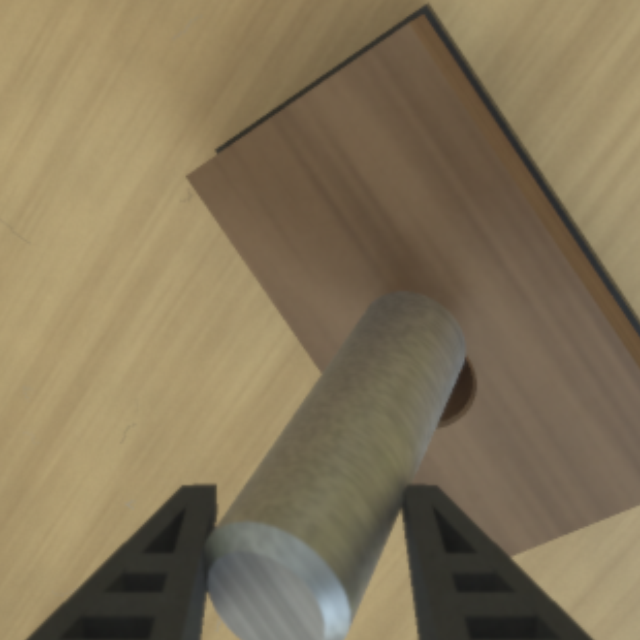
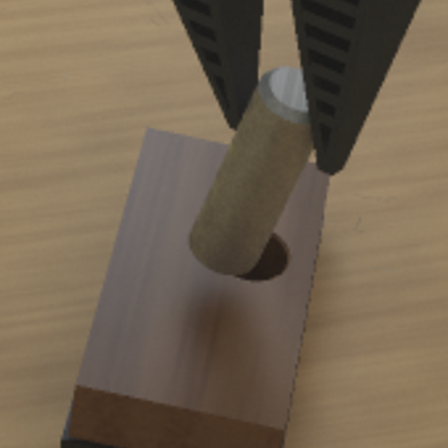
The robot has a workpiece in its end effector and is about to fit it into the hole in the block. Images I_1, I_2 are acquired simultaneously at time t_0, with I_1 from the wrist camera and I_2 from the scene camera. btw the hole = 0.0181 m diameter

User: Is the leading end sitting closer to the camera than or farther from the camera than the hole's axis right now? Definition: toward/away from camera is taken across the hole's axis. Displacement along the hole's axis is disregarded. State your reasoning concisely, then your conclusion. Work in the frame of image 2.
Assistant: Image 2: leading end at (221, 252), hole at (252, 252)
Image 1: leading end at (415, 334), hole at (421, 379)
Let g be the gap along the axis, d the offset away from image 2's camera, and s the offset to the right in image 2
s ≈ -7.4 mm
In image 2 it looks -1.5 mm out along the axis: 0.7 g + 0.71 d + 0.01 s = -1.5
In image 1 it looks -2.9 mm across the axis (right is positive): 0.73 d - 0.68 s = -2.9
Solving: g = 9.0 mm, d = -10.9 mm
Answer: closer
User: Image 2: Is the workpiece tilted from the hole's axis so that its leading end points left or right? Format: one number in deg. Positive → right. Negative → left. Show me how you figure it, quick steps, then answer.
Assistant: Leading end at (221, 252)
50 mm back along its center line: (288, 111)
If it were straight, that would be at (252, 100)
The difference has a component of 37.2 px right
At about 4.45 px/mm, that's 37.2 / 4.45 = 8.4 mm
Its back end leans asin(8.4 / 50) = 10° that way, so its leading end points left
Answer: -10
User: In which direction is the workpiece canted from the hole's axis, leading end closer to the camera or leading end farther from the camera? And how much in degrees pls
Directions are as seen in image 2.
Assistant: 0 deg
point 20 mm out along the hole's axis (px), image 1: (404, 442)
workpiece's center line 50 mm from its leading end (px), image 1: (292, 555)
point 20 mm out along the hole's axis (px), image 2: (264, 196)
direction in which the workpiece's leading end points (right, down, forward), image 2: [-0.30, 0.65, 0.70]
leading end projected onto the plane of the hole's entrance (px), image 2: (216, 276)
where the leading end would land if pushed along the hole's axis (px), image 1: (422, 312)
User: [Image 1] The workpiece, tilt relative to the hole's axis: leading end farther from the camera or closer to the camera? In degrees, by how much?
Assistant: closer, 7 deg
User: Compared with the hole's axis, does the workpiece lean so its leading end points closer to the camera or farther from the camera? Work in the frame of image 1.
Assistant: closer
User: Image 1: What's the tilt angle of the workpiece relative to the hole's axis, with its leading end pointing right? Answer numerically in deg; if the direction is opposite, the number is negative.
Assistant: 7
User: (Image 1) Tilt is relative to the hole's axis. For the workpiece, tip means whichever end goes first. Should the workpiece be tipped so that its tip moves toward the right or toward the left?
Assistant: Its tip should move toward the left.
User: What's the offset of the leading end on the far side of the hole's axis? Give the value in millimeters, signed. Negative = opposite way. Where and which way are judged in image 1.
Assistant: -12.7
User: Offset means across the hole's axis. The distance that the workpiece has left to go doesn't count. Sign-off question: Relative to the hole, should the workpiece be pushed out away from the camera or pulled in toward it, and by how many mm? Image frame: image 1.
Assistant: Out away from the camera, 12.7 mm
